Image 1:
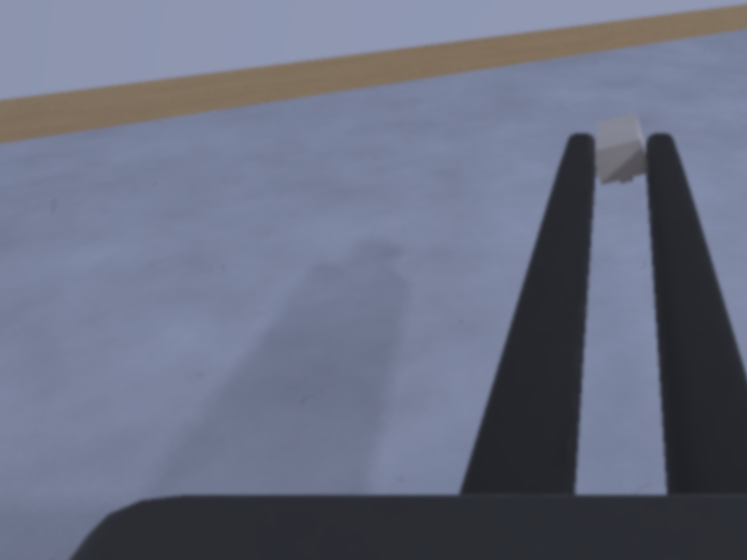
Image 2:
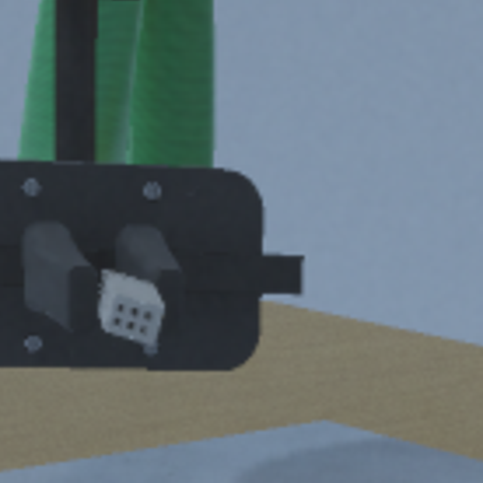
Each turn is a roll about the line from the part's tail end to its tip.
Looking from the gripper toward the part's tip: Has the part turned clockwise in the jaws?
No

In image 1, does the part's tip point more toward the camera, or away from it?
Away
